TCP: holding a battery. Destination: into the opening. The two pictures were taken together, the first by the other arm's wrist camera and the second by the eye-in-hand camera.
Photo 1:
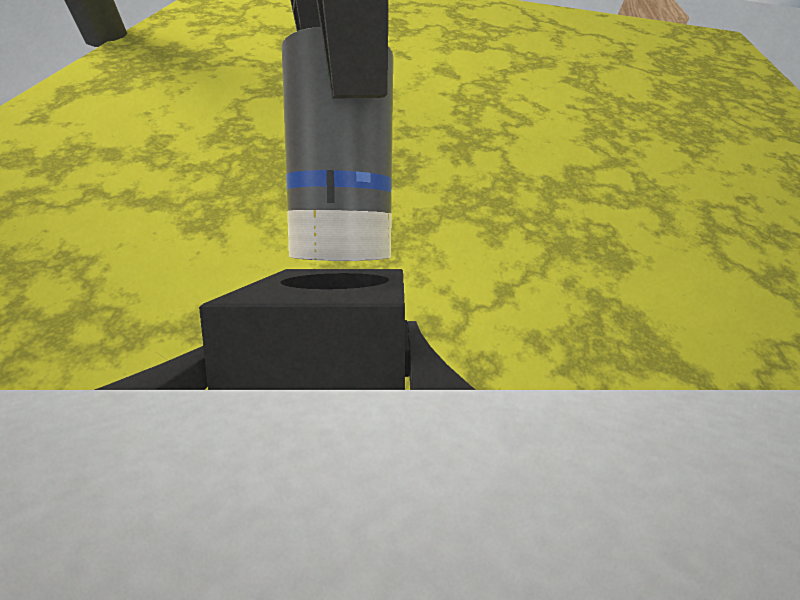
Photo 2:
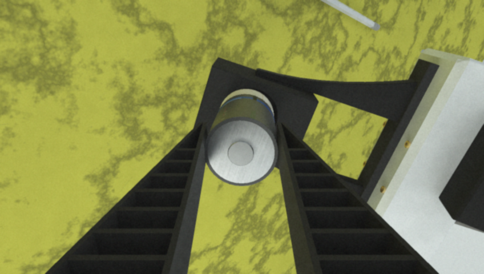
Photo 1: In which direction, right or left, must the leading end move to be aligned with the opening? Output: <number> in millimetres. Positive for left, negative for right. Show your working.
Leading end at (340, 257), opening at (336, 280)
Gap along the axis ≈ 7.2 mm
Pushed straight in, it lands at (341, 279)
Its miss has a component of 5.4 px right
Scale that way ≈ 3.06 px/mm
Offset = 5.4 / 3.06 = 1.8 mm
Answer: 1.8
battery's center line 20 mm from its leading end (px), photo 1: (340, 194)
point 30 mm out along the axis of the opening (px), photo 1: (332, 184)
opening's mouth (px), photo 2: (249, 115)
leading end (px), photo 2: (246, 115)
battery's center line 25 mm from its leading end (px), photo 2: (244, 128)
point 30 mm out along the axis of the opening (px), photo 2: (248, 131)
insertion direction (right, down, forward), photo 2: [0.04, -0.35, 0.94]
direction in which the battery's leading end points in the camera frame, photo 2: [0.05, -0.33, 0.94]
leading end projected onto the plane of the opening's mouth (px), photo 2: (246, 112)
